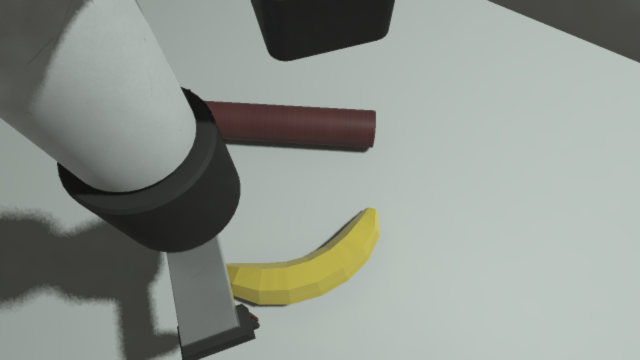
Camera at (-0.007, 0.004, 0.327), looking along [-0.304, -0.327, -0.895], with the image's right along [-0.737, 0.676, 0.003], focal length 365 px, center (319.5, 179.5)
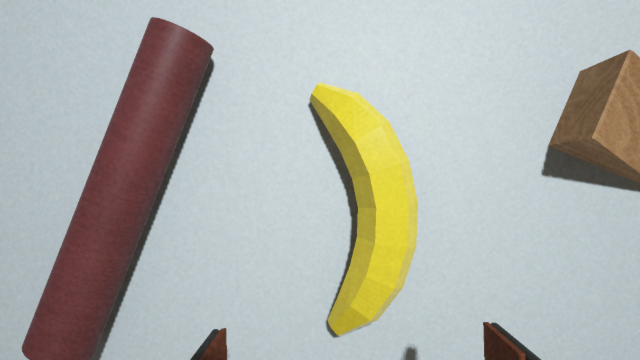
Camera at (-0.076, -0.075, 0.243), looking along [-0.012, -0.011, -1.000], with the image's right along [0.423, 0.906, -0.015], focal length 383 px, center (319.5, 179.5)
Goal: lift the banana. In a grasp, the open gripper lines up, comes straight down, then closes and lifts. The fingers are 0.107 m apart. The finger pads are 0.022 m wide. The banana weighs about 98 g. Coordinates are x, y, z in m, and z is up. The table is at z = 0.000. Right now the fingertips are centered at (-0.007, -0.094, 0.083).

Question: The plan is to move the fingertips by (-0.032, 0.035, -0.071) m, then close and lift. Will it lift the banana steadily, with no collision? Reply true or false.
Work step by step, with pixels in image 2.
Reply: Open fingertips: (286, 229) and (464, 224)
Their height above the table: 0.012 m
Way in: clear.
The fingers overlap it by 0.019 m from their tips.
Width at the pads: 0.037 m
Once gripped, the pads press on it about 5° from head-on.
Weight: about 98 g
Center of mass: (372, 206), 0.018 m horizontally from the middle of where it's gripped
The pads can hold that.
Answer: true

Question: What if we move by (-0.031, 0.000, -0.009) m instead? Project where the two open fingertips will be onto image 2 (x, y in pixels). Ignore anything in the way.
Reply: (203, 280) and (444, 274)
